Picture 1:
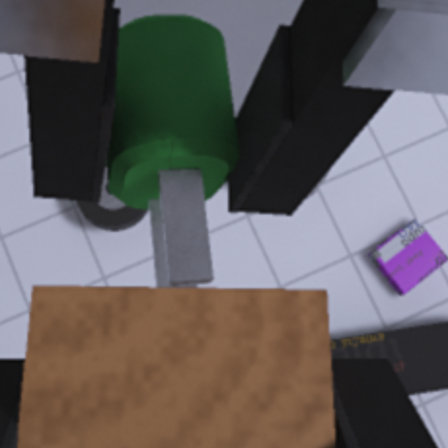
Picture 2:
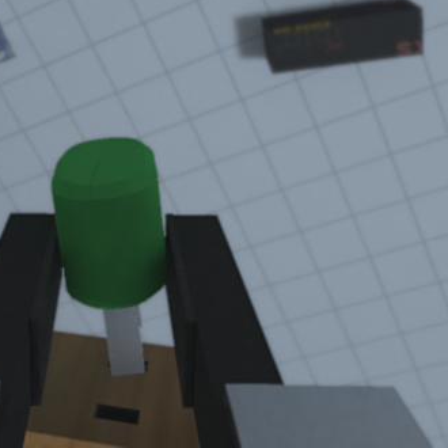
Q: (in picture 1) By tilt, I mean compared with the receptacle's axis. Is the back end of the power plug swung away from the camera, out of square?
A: No

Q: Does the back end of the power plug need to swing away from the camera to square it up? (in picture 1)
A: Yes

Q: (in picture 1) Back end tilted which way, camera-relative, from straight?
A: Toward the camera.

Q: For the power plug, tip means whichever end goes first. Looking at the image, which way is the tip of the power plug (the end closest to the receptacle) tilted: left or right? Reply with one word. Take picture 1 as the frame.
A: right

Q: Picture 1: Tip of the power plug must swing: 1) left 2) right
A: 1

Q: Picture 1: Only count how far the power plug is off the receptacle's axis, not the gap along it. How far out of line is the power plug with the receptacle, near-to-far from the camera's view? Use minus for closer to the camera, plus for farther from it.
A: +5.9 mm

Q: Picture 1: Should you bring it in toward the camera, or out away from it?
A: In toward the camera
